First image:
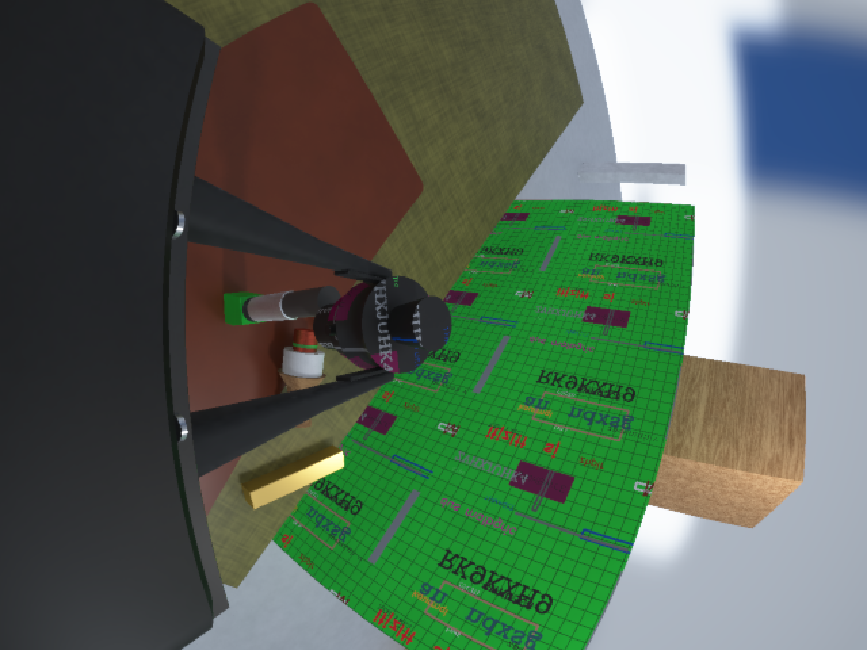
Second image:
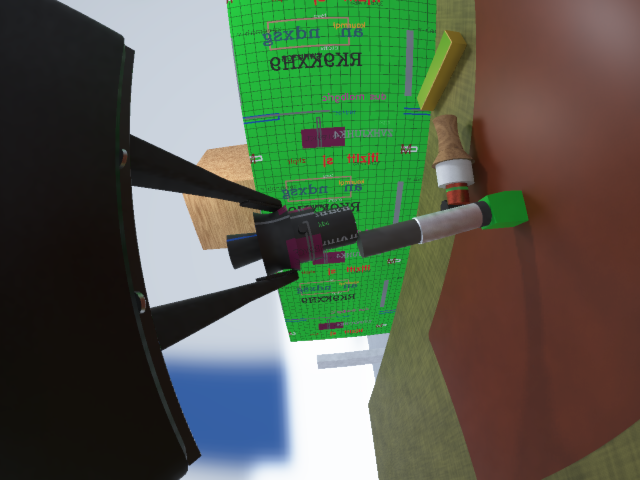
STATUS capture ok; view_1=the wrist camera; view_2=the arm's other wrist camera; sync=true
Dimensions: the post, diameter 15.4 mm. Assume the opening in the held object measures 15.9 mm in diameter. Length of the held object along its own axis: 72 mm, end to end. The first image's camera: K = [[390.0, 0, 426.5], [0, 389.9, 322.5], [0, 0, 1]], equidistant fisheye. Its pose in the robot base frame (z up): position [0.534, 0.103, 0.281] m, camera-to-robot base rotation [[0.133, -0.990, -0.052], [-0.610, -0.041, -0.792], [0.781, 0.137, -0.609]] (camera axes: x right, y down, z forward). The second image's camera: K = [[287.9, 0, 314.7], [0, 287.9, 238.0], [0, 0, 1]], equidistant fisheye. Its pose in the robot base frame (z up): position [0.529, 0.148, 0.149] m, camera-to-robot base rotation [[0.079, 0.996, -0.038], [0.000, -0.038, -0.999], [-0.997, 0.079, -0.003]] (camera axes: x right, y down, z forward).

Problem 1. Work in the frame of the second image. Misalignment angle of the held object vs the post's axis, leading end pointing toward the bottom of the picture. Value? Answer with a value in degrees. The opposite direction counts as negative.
+0.2
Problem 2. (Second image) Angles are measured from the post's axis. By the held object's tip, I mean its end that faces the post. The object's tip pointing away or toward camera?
away
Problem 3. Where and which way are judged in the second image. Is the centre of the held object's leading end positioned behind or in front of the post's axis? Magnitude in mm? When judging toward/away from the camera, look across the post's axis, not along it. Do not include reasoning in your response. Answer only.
behind, 0.8 mm
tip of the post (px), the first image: [329, 300]
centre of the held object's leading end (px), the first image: [332, 326]
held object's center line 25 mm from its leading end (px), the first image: [360, 325]
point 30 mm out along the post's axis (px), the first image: [368, 296]
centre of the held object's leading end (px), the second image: [350, 224]
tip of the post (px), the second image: [359, 245]
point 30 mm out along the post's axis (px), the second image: [310, 257]
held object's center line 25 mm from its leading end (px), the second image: [309, 233]
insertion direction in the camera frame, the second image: [0.97, -0.23, 0.04]
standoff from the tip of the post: 2.3 mm
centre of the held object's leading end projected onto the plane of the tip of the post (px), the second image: [354, 223]
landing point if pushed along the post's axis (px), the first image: [330, 326]
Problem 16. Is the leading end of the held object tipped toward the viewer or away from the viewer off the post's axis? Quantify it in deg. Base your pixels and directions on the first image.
away, 6.7°
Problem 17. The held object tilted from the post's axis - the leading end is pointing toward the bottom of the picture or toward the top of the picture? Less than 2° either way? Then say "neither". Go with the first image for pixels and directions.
neither
